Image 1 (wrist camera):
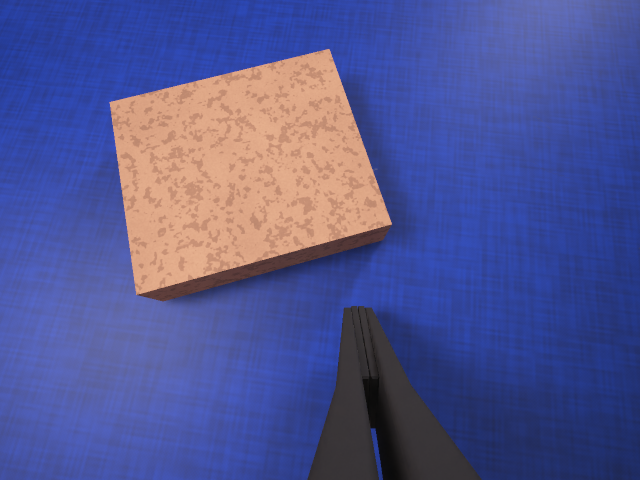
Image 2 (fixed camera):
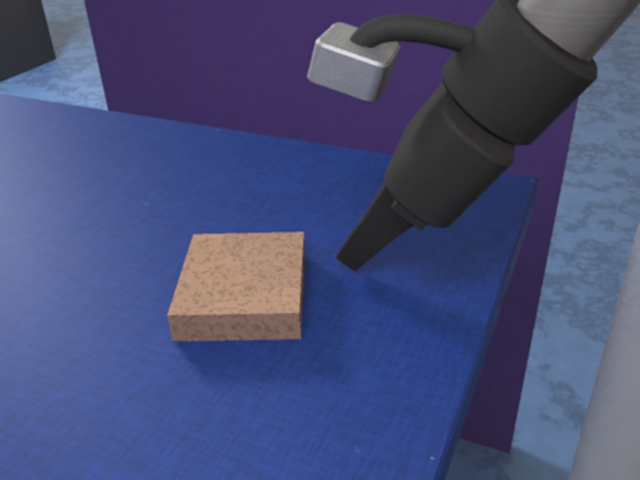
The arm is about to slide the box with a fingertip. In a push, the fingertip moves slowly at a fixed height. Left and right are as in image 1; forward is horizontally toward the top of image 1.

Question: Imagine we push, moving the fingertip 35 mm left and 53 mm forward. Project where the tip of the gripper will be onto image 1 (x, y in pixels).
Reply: (264, 191)

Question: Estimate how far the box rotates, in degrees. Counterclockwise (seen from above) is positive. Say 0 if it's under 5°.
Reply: 0
